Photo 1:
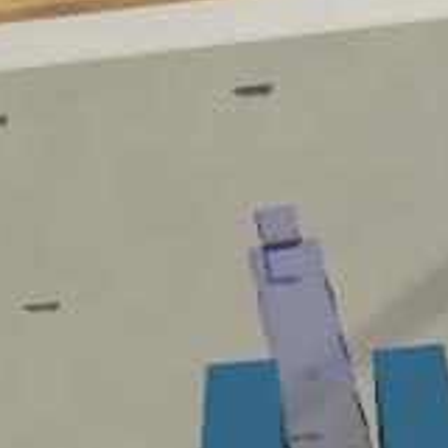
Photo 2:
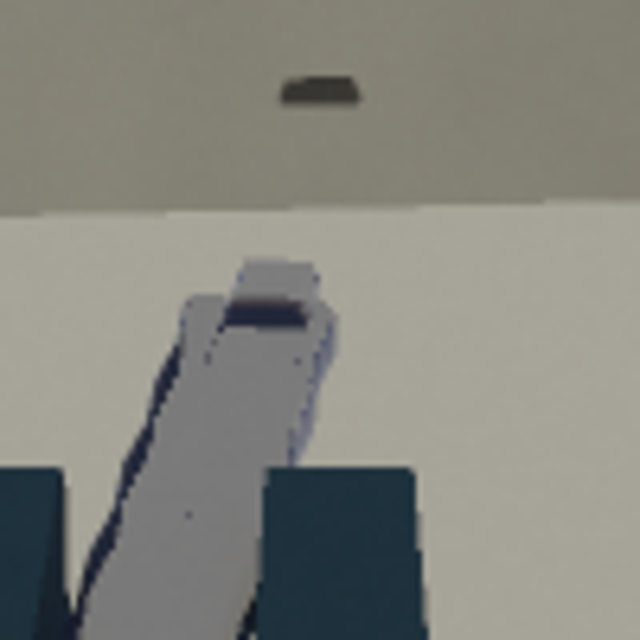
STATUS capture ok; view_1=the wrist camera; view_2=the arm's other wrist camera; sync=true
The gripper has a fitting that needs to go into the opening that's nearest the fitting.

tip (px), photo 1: (274, 210)
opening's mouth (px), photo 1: (253, 91)
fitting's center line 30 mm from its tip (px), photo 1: (327, 437)
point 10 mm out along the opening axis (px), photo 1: (256, 147)
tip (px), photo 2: (279, 269)
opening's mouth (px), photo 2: (319, 91)
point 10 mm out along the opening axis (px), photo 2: (315, 164)
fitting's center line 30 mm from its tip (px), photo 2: (173, 589)
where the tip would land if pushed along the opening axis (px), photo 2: (291, 103)
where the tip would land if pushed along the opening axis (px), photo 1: (266, 85)

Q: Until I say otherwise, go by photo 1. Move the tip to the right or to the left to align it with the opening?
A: left

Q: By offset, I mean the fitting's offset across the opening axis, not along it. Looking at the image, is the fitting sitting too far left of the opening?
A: No
